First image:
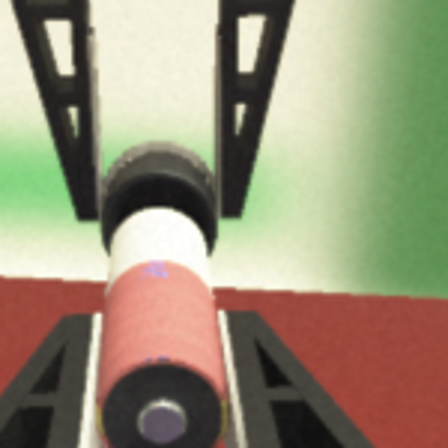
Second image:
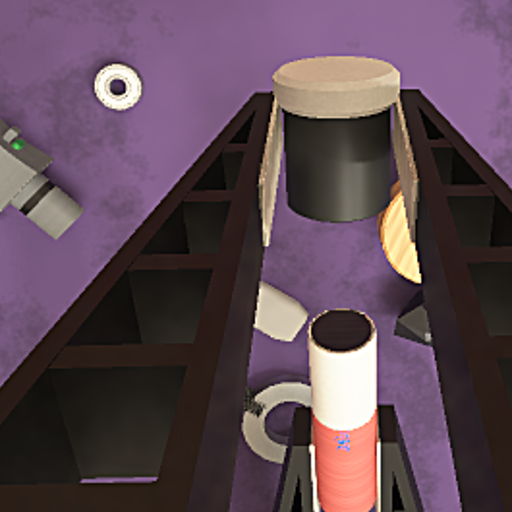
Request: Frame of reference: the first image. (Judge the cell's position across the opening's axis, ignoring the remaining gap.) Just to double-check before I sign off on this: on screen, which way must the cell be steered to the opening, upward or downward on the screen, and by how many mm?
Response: Downward, 2.9 mm
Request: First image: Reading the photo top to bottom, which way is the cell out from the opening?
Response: Toward the top
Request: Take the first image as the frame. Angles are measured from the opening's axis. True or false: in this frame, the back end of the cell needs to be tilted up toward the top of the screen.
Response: True
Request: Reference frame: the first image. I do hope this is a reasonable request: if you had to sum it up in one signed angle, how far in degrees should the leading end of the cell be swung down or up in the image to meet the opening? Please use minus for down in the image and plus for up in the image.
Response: -5.6°
